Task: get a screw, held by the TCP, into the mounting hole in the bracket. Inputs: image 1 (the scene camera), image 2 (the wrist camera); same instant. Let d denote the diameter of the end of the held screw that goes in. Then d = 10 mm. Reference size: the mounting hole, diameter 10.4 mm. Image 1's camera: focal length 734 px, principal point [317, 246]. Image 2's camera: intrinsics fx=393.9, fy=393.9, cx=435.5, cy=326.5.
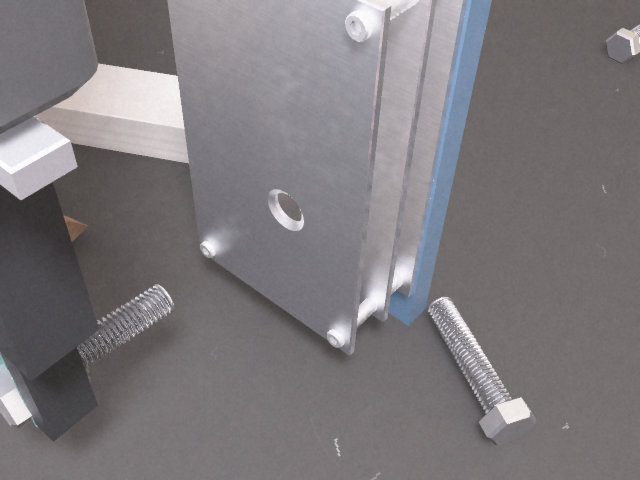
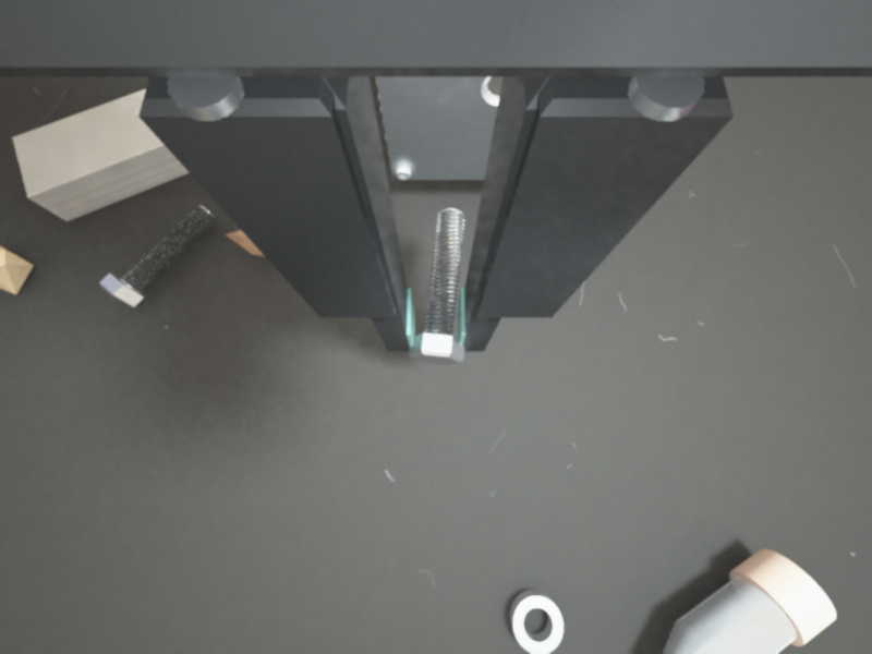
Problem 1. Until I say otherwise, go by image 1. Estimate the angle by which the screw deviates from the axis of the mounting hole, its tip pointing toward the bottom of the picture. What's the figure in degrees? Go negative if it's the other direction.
5
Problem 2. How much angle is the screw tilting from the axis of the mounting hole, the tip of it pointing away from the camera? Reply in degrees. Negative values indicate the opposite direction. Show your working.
If it were straight, the screw would be seen about 69° from end-on
It's seen about 73° from end-on
Its back end leans 73 - 69 = 4° further from the camera, so its tip points nearer to the camera
So: -4
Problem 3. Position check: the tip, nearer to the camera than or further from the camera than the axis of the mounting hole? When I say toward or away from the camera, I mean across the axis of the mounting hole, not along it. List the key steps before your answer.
Image 1: tip at [165, 297], mounting hole at [285, 210]
Image 2: tip at [451, 215], mounting hole at [502, 88]
Let g be the gap along the axis, d the offset away from image 1's camera, and s the offset downward in image 1
s ≈ -1.4 mm
In image 1 it looks 44.3 mm out along the axis: 0.85 g + 0.53 d = 44.3
In image 2 it looks -21.0 mm across the axis (right is positive): -0.73 d + 0.68 s = -21.0
Solving: g = 35.0 mm, d = 27.5 mm
So: further
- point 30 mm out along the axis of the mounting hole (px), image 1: [211, 267]
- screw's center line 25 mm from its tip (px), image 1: [92, 344]
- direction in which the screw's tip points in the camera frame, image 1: [0.72, -0.49, 0.48]
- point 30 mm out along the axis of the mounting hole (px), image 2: [507, 162]
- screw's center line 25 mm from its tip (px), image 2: [444, 278]
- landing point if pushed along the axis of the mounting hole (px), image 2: [450, 136]
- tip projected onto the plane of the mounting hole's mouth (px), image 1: [247, 234]
